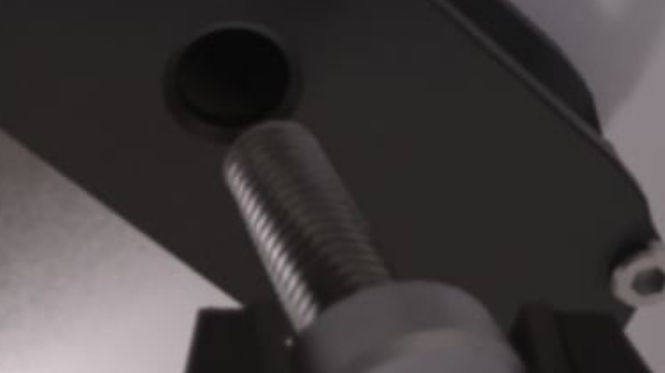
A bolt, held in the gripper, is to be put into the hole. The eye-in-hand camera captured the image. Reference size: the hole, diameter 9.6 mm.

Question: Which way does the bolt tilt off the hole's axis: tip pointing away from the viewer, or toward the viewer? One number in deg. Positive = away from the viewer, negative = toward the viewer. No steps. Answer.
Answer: -2
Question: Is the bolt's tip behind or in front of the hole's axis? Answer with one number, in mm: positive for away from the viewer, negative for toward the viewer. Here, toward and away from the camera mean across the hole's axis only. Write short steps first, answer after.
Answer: Tip at (270, 160), hole at (232, 84)
Gap along the axis ≈ 6.9 mm
Pushed straight in, it lands at (264, 116)
Its miss has a component of 35.6 px away from the viewer
Scale that way ≈ 10.42 px/mm
Offset = 35.6 / 10.42 = 3.4 mm
Answer: +3.4
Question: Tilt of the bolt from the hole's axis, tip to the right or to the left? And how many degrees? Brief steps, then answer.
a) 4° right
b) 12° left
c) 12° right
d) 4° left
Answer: Tip at (270, 160)
20 mm back along its center line: (353, 316)
If it were straight, that would be at (290, 317)
The difference has a component of 63.3 px to the right
At about 14.97 px/mm, that's 63.3 / 14.97 = 4.2 mm
Its rear end leans asin(4.2 / 20) = 12° that way, so its tip points to the left
Answer: b
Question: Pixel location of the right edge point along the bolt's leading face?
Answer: (316, 149)
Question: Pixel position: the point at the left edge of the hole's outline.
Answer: (175, 91)
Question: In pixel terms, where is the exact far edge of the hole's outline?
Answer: (238, 133)
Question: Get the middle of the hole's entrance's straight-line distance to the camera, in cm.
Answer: 11.7 cm
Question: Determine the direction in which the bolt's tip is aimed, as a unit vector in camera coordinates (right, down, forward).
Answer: [-0.16, -0.55, 0.82]
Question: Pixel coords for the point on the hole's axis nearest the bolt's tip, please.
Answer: (236, 127)
